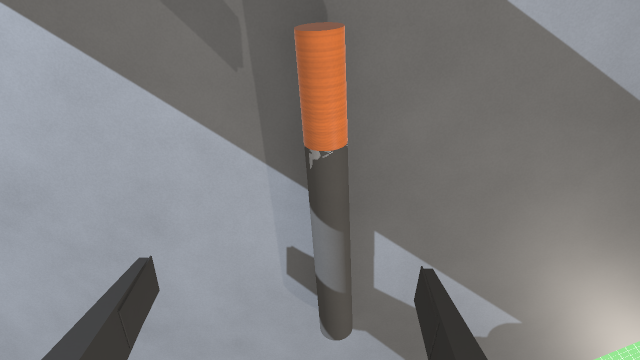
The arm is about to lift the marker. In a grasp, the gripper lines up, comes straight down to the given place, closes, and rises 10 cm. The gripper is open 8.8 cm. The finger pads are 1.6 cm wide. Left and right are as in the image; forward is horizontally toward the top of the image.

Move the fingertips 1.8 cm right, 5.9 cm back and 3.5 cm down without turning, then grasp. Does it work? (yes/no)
yes
